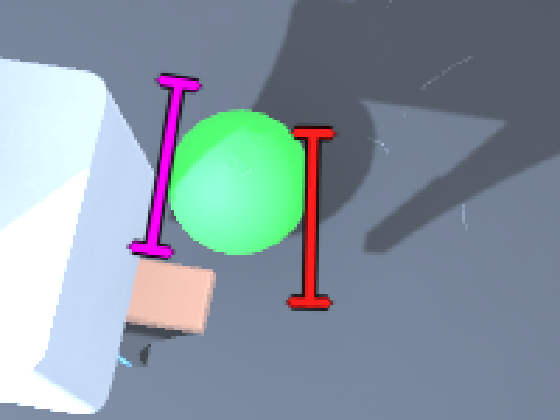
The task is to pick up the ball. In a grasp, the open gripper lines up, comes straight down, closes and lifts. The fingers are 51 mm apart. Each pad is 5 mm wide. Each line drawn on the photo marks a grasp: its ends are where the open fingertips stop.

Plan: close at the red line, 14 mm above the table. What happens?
A finger catches its edge, and pushes it aside.
